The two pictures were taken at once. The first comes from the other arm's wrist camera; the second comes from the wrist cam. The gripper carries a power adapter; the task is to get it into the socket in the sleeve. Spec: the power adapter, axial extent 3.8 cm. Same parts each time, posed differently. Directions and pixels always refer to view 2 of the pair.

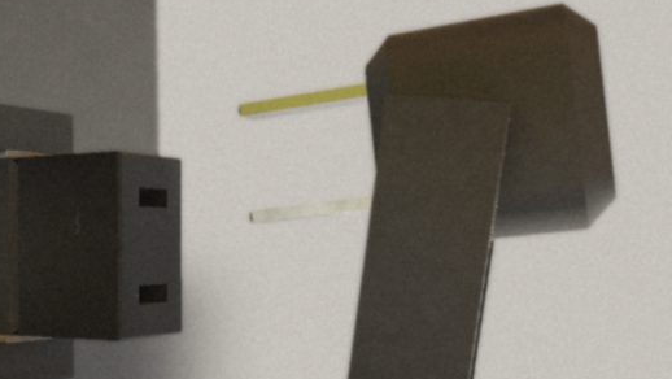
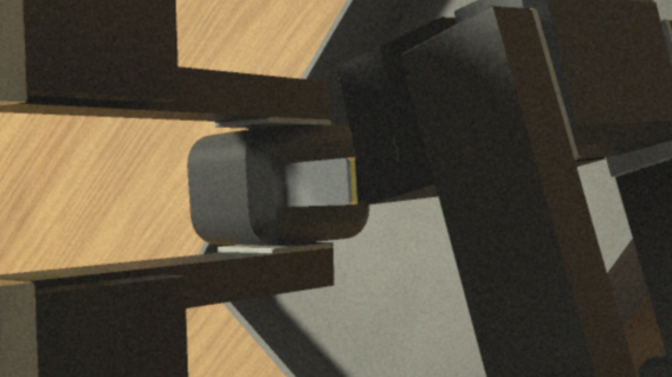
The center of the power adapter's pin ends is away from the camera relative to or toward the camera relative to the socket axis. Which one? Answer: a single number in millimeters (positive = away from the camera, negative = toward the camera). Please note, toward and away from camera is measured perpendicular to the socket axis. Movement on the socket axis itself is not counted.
9.1
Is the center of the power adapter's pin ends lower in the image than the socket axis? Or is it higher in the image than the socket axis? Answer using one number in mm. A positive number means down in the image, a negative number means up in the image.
4.3
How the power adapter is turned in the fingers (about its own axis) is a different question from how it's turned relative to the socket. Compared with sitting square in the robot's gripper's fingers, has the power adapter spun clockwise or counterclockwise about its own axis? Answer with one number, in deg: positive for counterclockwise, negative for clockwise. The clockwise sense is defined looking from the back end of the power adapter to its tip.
-2
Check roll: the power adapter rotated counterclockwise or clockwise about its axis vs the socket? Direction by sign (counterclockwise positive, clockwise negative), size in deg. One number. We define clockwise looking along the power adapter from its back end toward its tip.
2
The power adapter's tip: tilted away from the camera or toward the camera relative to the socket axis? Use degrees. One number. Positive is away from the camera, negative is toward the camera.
-8
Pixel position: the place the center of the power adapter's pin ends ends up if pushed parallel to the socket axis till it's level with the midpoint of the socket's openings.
(473, 151)

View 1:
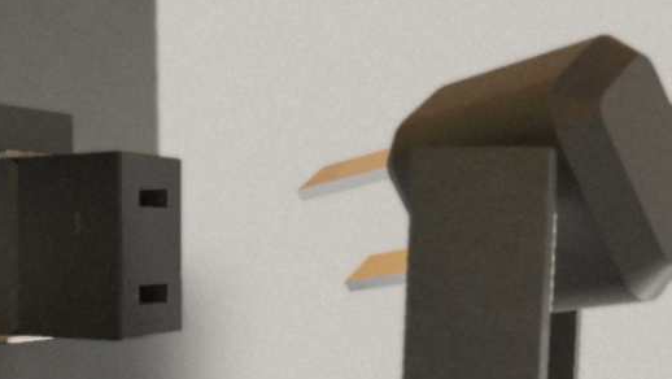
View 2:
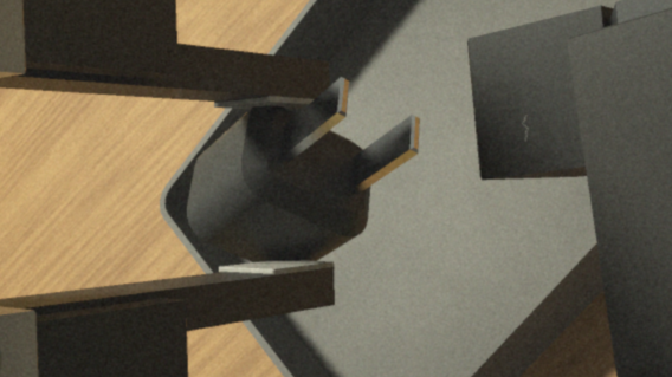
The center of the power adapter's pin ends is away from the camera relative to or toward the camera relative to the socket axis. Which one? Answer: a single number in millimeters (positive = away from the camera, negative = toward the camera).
2.4
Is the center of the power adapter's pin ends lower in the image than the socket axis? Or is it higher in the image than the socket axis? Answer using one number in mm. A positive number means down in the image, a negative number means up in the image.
-3.3
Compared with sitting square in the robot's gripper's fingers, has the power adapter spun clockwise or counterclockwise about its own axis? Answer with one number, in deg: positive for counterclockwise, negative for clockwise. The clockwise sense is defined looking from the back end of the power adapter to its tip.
26
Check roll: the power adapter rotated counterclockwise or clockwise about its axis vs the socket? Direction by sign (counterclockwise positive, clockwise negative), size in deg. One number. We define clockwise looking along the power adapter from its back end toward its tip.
29
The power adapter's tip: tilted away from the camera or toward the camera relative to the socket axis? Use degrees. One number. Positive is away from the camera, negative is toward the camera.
-7
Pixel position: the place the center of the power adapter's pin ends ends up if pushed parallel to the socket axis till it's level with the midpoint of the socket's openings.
(530, 84)

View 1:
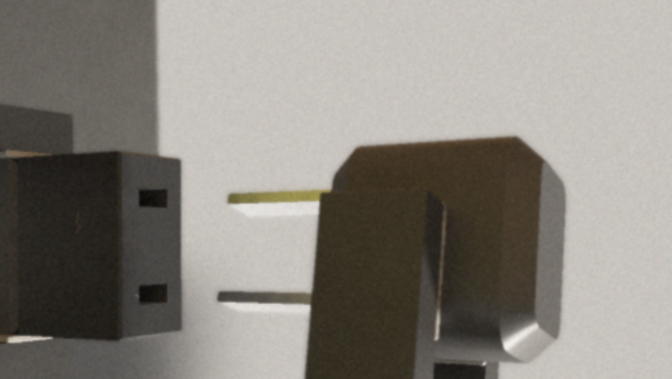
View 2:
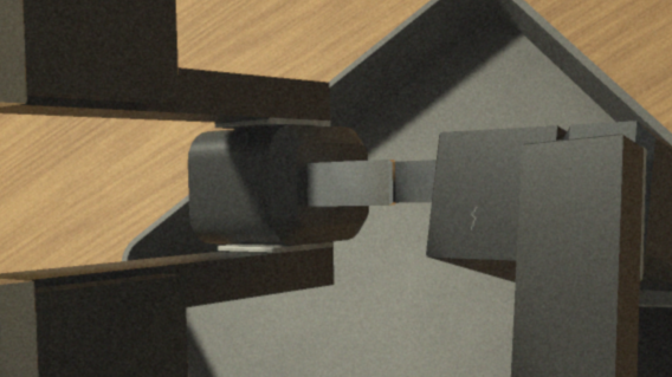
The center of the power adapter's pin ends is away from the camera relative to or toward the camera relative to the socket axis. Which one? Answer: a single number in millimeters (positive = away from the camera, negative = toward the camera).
0.0
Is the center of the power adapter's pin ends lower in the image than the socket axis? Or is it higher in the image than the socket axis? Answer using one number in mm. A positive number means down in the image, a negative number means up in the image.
-4.3
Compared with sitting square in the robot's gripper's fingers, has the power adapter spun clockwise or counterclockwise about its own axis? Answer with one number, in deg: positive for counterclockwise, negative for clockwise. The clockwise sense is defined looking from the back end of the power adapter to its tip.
0
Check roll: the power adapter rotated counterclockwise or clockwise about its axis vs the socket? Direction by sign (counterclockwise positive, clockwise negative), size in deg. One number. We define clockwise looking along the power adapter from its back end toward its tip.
-13
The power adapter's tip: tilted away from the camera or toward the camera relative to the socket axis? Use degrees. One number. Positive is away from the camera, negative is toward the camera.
0
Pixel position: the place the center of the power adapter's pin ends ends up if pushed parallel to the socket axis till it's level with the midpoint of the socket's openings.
(477, 180)
